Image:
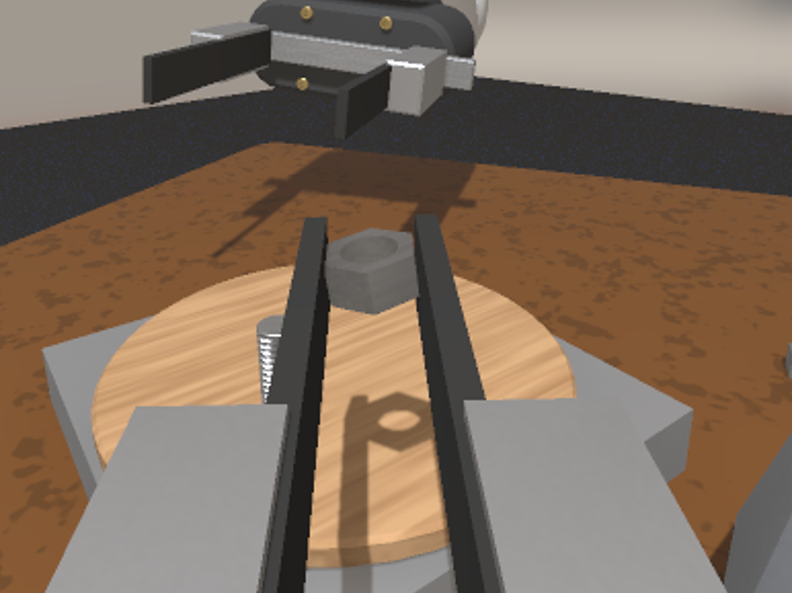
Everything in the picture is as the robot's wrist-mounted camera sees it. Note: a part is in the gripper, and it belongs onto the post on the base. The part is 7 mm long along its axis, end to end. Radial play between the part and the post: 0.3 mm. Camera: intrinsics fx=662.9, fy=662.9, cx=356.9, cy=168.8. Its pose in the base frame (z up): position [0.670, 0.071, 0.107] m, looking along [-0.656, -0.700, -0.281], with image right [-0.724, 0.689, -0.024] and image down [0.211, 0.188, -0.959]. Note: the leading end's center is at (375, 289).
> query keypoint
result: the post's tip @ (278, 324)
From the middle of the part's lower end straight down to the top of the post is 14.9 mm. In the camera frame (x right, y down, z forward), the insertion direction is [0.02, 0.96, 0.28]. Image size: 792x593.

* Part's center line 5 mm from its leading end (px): (370, 260)
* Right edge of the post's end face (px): (299, 323)
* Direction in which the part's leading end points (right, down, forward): [0.15, 0.93, 0.32]
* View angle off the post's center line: 60.9°
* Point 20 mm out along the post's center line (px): (271, 220)
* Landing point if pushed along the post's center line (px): (377, 376)

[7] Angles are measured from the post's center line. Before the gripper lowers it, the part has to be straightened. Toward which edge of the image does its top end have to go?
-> Right

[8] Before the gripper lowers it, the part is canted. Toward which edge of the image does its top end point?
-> Left

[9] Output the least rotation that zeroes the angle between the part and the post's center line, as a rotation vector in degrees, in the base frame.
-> [-3, -7, 0]

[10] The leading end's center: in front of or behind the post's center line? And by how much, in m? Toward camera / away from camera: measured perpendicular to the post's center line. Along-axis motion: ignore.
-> 0.0181 m in front

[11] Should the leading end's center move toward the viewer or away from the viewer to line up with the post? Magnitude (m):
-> 0.0181 m away

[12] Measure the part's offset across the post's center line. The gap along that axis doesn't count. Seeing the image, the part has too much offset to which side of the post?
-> The right

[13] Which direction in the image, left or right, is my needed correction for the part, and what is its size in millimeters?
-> Left, 16.1 mm

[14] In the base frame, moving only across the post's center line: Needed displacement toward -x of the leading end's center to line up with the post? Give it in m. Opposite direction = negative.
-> -0.0010

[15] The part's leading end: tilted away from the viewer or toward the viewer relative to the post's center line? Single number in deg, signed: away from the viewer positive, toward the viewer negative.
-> 2.2

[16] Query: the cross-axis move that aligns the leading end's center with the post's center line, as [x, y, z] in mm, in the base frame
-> [1.0, -24.2, 0.0]
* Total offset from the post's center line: 0.0242 m
